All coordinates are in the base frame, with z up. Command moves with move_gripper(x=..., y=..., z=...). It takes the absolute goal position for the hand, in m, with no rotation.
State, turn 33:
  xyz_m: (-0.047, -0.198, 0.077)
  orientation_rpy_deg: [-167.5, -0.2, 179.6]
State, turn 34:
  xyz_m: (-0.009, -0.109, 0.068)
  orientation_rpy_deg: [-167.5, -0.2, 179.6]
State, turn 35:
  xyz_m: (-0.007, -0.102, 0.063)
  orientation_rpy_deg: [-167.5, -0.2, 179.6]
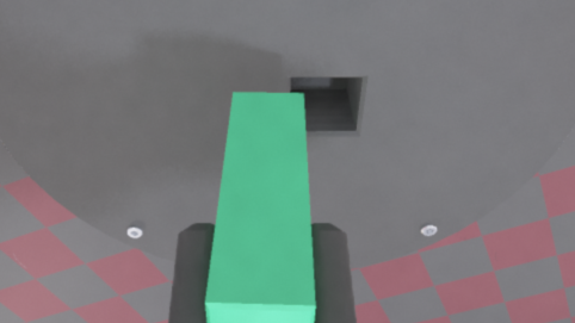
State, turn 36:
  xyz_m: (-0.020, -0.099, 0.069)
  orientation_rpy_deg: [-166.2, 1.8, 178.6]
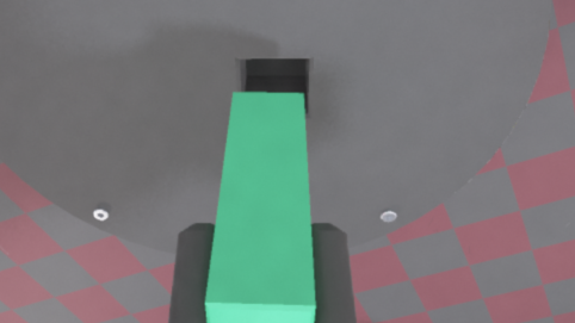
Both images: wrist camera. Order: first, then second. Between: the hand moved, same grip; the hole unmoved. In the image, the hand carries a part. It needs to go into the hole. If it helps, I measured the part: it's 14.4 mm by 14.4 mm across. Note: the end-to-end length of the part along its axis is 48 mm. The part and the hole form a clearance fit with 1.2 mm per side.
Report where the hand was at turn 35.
(-0.007, -0.102, 0.063)
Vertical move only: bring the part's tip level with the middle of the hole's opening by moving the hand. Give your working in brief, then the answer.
Now at (-0.020, -0.099, 0.069)
Move by (0.000, 0.000, -0.018)
x: -0.020 + 0.000 = -0.020
y: -0.099 + 0.000 = -0.099
z: 0.069 - 0.018 = 0.051
=> move_gripper(x=-0.020, y=-0.099, z=0.051)
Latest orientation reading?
[-166.2, 1.8, 178.6]
